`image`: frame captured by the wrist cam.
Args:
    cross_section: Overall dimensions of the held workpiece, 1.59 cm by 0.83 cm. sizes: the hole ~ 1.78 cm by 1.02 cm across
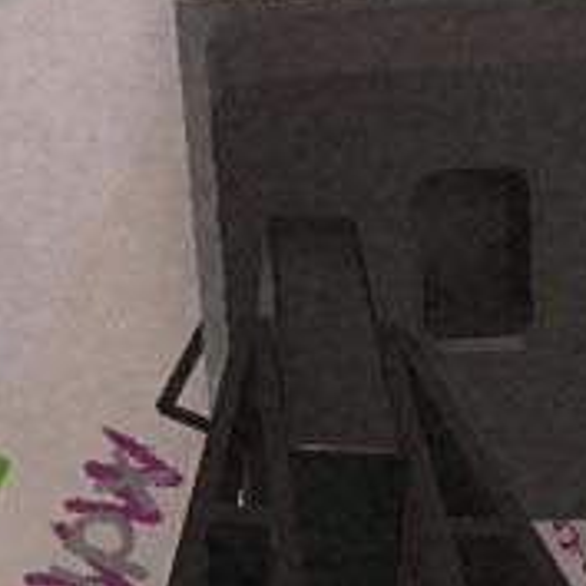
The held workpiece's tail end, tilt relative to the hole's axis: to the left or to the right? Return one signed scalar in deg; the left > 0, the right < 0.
1.8

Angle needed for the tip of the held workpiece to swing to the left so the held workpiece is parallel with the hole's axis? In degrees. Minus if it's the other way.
1.8

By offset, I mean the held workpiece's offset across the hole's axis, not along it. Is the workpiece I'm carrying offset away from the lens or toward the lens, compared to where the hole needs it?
It's offset toward the lens.

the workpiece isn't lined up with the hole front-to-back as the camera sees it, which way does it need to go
back, away from the camera

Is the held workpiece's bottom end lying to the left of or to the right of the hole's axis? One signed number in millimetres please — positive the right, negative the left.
-15.8

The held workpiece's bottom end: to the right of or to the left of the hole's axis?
left

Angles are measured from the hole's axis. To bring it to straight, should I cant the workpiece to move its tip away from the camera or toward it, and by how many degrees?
Tip away from the camera, 2.1°

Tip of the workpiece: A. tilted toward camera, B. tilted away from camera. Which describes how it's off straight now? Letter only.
A

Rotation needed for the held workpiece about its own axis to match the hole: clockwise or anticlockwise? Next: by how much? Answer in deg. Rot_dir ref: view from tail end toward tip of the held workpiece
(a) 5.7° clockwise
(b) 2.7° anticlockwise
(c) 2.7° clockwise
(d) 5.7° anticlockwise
d

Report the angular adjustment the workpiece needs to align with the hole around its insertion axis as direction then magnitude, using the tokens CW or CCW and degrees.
CCW 5.7

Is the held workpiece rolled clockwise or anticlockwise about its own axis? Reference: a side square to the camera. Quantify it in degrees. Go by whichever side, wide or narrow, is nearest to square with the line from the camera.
9.7° clockwise

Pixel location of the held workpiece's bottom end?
(306, 291)

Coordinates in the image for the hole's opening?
(478, 261)

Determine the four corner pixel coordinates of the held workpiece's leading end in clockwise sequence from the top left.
(262, 212), (358, 216), (348, 368), (256, 364)

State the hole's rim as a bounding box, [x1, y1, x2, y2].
[420, 174, 535, 344]

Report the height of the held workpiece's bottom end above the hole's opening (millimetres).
8.0

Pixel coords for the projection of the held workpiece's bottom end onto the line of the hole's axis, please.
(498, 310)

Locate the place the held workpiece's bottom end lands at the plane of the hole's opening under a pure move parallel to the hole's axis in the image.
(296, 243)

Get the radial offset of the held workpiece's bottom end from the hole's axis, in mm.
17.1

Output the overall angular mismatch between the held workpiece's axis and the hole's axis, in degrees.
2.7
